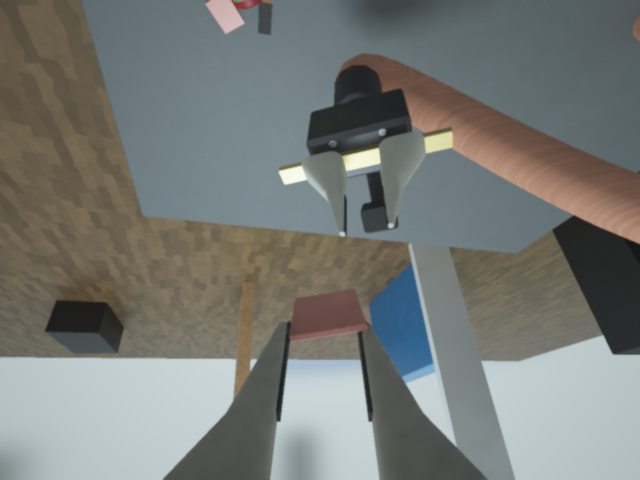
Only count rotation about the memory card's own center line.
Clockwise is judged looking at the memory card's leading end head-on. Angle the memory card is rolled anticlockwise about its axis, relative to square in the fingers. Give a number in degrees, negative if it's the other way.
-9
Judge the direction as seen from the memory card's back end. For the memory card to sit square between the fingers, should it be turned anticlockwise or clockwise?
clockwise
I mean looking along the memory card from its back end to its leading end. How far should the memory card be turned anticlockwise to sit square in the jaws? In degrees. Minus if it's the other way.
-9
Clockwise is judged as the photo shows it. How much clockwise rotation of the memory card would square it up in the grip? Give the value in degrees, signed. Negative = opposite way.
9
